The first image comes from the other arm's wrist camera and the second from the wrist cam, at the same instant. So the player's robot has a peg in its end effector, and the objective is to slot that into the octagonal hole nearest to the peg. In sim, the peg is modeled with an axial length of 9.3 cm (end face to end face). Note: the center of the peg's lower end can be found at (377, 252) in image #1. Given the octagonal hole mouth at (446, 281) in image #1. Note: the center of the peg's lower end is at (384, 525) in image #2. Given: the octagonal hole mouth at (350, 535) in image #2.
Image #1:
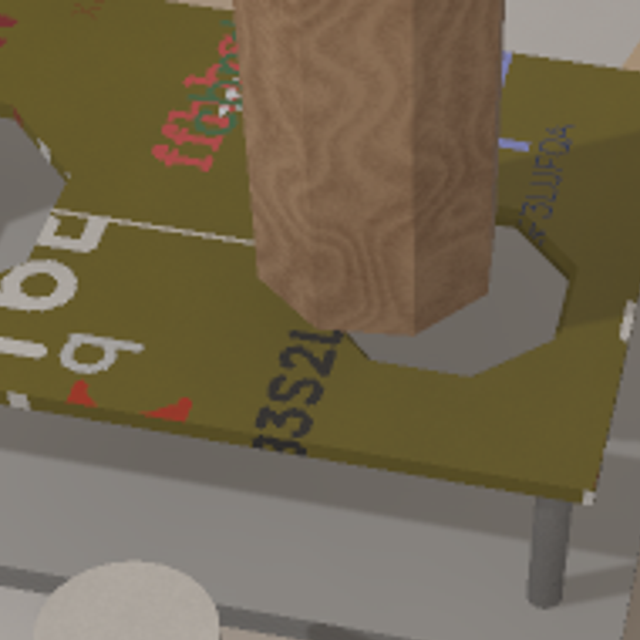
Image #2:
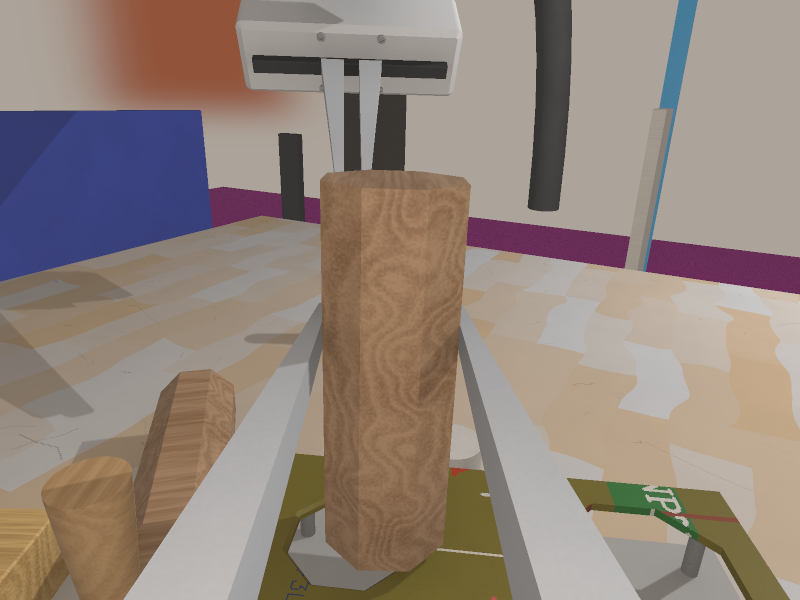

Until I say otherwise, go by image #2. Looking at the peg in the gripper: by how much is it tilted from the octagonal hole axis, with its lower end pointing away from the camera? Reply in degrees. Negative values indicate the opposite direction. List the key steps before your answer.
If it were straight, the peg would be seen about 47° from end-on
It's seen about 48° from end-on
Its top leans 48 - 47 = 1° further from the camera, so its lower end points nearer to the camera
Final answer: -1
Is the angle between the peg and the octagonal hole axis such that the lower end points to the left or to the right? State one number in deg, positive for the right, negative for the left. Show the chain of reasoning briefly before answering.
Lower end at (384, 525)
50 mm back along its center line: (389, 360)
If it were straight, that would be at (388, 361)
The difference has a component of 1.9 px to the right
At about 4.13 px/mm, that's 1.9 / 4.13 = 0.5 mm
Its top leans asin(0.5 / 50) = 1° that way, so its lower end points to the left
Final answer: -1
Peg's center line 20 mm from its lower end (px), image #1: (375, 127)
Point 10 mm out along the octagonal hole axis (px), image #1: (447, 222)
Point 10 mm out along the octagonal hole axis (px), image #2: (350, 506)
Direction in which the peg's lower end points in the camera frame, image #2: [-0.03, 0.94, 0.34]
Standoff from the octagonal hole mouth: 3.9 mm
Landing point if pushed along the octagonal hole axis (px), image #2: (384, 536)
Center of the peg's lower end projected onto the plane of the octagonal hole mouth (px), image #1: (378, 275)
